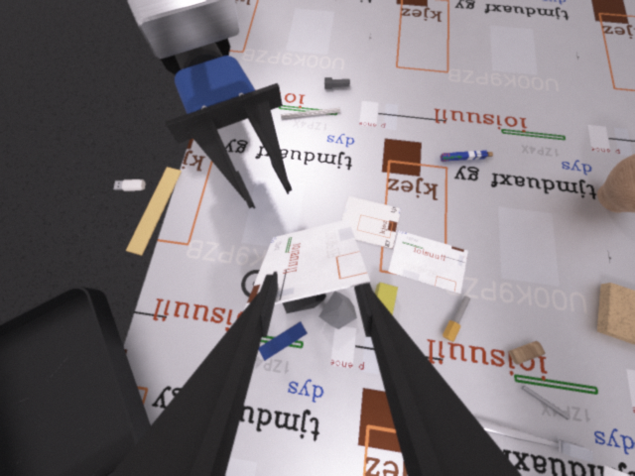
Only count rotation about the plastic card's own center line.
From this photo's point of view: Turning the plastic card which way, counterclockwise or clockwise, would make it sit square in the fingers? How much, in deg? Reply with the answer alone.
clockwise, 15°
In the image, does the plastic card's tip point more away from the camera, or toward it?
away
